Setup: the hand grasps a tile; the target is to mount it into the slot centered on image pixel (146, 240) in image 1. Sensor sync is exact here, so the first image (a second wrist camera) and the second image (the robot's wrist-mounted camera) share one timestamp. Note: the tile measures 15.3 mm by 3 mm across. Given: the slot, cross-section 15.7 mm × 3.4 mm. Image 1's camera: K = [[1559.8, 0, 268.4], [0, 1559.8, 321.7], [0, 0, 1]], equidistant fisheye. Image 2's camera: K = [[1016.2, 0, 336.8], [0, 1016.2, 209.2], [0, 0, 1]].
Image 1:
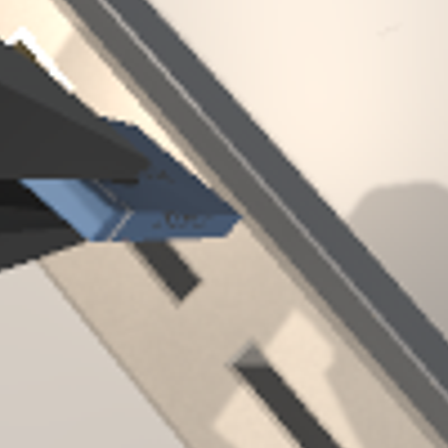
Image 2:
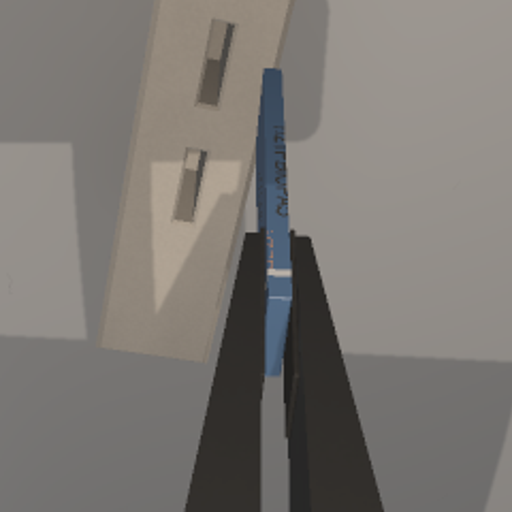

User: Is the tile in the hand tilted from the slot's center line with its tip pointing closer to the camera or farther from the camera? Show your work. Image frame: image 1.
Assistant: Tip at (180, 180)
10 mm back along its center line: (158, 177)
If it were straight, that would be at (146, 168)
The difference has a component of 13.9 px closer to the camera
At about 9.19 px/mm, that's 13.9 / 9.19 = 1.5 mm
Its tail end leans asin(1.5 / 10) = 9° that way, so its tip points farther from the camera
Answer: Farther

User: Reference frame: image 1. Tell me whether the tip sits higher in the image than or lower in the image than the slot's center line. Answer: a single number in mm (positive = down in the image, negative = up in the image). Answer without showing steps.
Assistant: -7.3

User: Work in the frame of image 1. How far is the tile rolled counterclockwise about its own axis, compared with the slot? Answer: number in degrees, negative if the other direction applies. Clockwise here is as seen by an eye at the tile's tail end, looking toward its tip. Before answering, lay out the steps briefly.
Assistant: Across its tip, its midline runs from (171, 191) to (189, 169)
Matched to the slot, that would run from (170, 190) to (190, 171)
So it's rolled about 7° counterclockwise
Answer: 7

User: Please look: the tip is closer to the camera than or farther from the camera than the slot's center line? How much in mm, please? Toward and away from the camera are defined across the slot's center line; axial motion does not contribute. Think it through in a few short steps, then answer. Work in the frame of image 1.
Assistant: Image 1: tip at (180, 180), slot at (146, 240)
Image 2: tip at (268, 106), slot at (216, 65)
Let g be the gap along the axis, d the offset away from image 1's camera, and s the offset downward in image 1
s ≈ -7.3 mm
In image 1 it looks -2.1 mm out along the axis: 0.38 g + 0.93 d + 0.05 s = -2.1
In image 2 it looks 5.9 mm out along the axis: 0.41 g - 0.83 d + 0.38 s = 5.9
Solving: g = 9.5 mm, d = -5.8 mm
Answer: Closer, 5.8 mm

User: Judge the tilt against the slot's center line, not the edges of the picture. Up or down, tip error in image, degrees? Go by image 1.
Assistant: Up 3°
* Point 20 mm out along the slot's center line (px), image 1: (74, 223)
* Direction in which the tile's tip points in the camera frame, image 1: [0.17, -0.06, 0.98]
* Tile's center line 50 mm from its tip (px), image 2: (274, 329)
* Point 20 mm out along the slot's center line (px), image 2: (212, 118)
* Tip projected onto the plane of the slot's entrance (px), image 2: (267, 82)
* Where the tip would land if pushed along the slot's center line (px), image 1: (210, 191)

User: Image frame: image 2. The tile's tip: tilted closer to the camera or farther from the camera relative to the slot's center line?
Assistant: Closer
